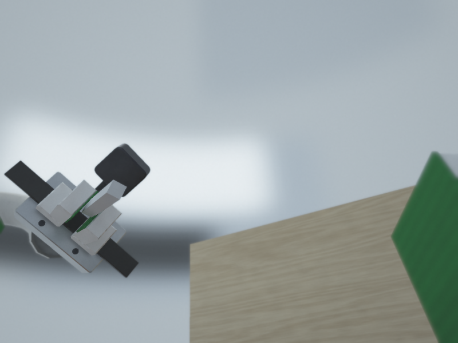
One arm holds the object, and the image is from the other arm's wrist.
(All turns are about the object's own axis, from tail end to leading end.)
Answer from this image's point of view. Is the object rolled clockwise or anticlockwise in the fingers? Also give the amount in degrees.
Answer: 15° anticlockwise

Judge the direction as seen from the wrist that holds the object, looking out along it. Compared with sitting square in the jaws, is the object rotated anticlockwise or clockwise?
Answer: clockwise

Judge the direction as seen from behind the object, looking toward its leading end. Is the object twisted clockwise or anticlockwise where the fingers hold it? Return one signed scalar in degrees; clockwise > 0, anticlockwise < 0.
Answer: 15

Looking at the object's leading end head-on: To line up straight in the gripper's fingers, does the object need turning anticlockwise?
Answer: no
